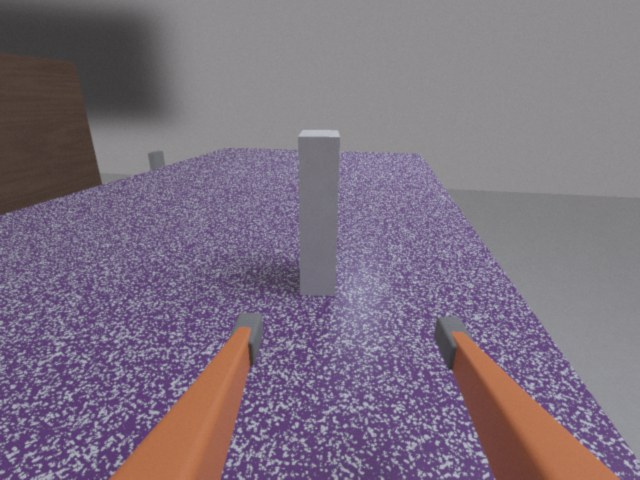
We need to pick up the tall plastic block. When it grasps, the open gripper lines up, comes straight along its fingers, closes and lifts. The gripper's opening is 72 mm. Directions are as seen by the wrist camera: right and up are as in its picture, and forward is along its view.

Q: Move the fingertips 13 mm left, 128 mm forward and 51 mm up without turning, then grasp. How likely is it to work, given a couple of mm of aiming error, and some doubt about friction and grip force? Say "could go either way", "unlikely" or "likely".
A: likely

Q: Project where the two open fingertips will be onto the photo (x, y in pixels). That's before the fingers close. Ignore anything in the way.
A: (272, 220) and (364, 222)

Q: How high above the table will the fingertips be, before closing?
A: 63 mm

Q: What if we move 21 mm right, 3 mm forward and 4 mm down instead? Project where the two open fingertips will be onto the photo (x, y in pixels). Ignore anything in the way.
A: (312, 332) and (481, 336)

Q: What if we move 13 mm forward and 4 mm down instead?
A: (267, 326) and (425, 329)

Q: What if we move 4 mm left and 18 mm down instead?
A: (252, 365) and (424, 369)

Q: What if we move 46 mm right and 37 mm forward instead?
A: (361, 307) and (499, 309)

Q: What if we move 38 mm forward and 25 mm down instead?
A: (274, 354) and (411, 357)

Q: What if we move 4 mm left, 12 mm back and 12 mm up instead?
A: (248, 299) and (435, 303)

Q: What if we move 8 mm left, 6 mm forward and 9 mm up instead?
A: (247, 298) and (411, 302)

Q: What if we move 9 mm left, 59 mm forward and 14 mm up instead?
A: (263, 276) and (385, 279)
